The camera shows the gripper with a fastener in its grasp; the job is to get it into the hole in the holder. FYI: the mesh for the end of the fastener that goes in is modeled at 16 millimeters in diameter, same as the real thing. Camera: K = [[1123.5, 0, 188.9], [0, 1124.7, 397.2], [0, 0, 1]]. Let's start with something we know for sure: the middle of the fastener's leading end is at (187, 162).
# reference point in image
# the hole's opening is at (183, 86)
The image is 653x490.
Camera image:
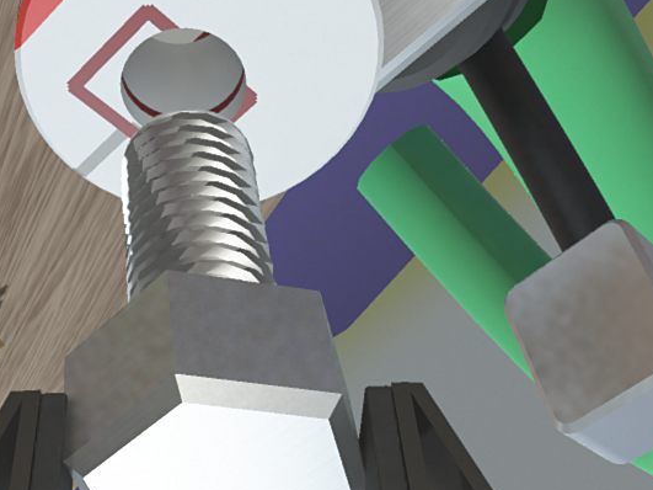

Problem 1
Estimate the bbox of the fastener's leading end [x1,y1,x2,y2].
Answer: [126, 109, 247, 210]
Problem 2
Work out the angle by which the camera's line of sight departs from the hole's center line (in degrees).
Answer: 32
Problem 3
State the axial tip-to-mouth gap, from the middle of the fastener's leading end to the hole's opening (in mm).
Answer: 16.6
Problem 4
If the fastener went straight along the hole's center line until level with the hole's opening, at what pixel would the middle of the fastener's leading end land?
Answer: (183, 86)
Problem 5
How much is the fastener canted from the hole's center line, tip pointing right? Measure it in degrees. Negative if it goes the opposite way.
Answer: -2
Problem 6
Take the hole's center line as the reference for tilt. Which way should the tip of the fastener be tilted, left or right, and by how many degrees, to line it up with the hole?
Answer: Right, 2 degrees
